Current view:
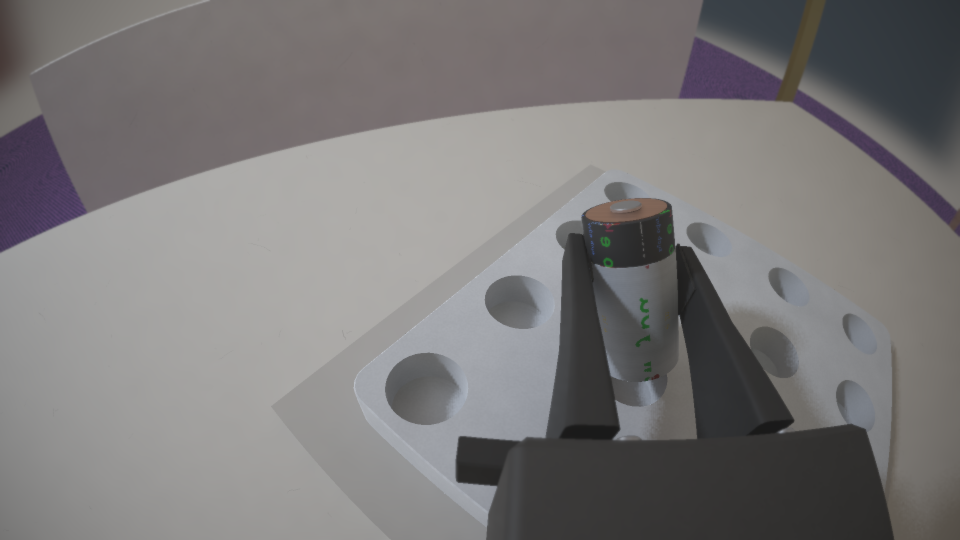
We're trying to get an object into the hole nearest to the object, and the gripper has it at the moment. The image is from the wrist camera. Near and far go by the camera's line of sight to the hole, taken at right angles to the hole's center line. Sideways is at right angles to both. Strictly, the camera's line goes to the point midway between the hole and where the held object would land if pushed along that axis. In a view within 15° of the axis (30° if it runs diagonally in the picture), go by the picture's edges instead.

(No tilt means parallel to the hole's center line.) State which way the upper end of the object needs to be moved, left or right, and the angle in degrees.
Right, 28.0 degrees
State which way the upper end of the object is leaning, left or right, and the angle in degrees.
Left, 28.0 degrees
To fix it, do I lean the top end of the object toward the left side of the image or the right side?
Right side
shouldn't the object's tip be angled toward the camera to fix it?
no
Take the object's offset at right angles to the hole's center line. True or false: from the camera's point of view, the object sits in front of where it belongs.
True
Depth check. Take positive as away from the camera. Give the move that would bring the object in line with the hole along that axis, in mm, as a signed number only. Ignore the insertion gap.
+1.1
